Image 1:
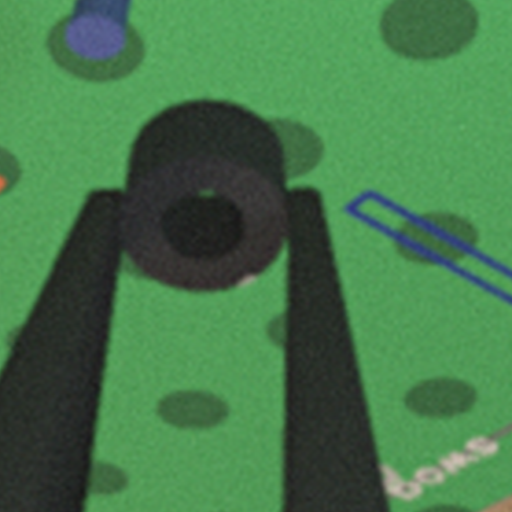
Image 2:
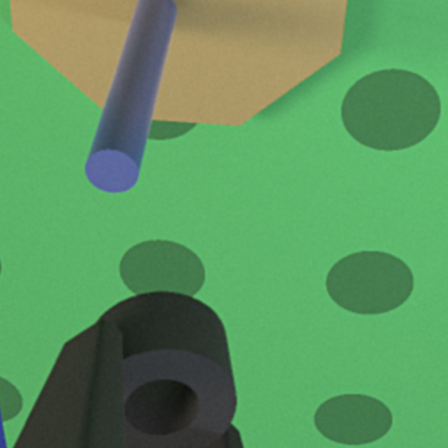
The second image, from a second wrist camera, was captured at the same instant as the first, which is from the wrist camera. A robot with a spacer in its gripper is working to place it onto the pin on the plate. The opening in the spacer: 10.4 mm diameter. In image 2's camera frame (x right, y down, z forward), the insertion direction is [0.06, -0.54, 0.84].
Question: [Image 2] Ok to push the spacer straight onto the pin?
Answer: Not yet. Swing the spacer's back end 9.2 degrees left and 7.6 degrees to the far side, pivoting on its leading end. Shift the spacer 12.6 mm left and 13.2 mm to the near side. Then slide it straight on.
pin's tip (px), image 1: (95, 37)
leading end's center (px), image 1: (207, 163)
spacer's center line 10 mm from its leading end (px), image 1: (204, 213)
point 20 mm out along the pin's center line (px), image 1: (71, 140)
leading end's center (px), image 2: (157, 345)
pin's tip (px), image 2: (111, 171)
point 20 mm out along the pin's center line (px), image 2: (87, 257)
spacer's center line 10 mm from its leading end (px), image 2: (161, 394)
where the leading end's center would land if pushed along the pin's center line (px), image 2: (173, 247)
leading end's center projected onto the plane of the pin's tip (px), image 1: (217, 50)

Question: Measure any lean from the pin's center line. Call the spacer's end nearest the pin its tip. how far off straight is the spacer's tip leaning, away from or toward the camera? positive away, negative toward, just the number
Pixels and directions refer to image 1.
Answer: +11.9°

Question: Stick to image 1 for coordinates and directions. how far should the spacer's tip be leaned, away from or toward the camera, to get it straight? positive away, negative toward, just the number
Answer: -11.9°
